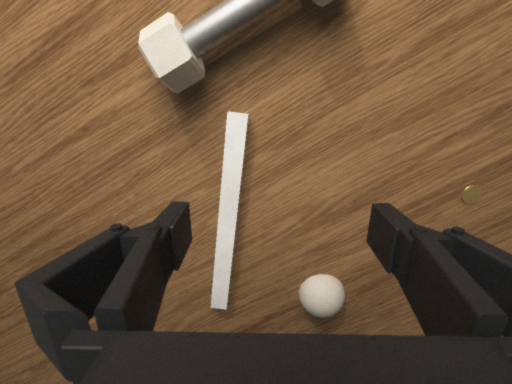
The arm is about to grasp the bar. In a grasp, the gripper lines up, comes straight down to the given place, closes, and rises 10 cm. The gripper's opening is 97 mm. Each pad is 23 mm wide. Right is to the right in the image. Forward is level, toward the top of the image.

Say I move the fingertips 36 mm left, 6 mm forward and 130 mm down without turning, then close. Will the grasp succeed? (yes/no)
yes
